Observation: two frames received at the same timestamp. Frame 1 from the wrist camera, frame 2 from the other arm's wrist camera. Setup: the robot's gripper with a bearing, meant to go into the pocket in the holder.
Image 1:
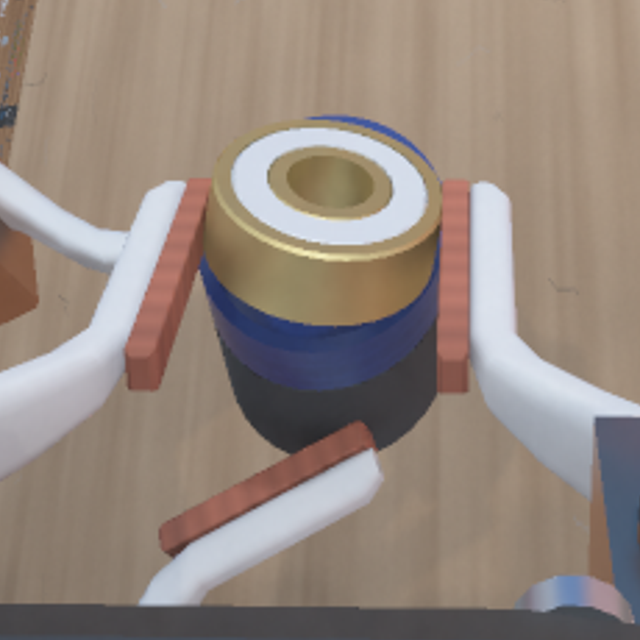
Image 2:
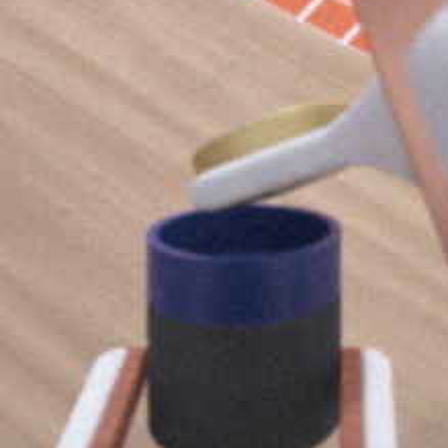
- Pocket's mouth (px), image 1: (323, 223)
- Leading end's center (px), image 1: (319, 243)
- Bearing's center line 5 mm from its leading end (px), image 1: (328, 193)
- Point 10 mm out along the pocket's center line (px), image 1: (315, 164)
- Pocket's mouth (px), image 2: (245, 229)
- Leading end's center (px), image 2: (287, 181)
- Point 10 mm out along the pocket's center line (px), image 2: (244, 148)
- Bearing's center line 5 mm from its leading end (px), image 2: (274, 142)
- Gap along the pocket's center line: 6.4 mm
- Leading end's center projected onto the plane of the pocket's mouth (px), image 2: (287, 232)
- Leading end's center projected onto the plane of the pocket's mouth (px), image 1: (324, 280)
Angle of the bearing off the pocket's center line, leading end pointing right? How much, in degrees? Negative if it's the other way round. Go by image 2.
17
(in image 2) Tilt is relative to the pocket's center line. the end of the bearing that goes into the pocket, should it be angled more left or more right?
left
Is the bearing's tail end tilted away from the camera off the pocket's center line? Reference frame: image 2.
Yes
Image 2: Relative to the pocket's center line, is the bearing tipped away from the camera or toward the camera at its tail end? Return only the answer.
Away
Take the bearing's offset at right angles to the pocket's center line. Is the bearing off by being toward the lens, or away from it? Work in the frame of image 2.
Toward the lens, 2.0 mm.
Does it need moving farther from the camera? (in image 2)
Yes.
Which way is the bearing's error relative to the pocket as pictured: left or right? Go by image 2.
Right
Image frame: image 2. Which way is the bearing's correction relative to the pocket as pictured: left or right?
Left
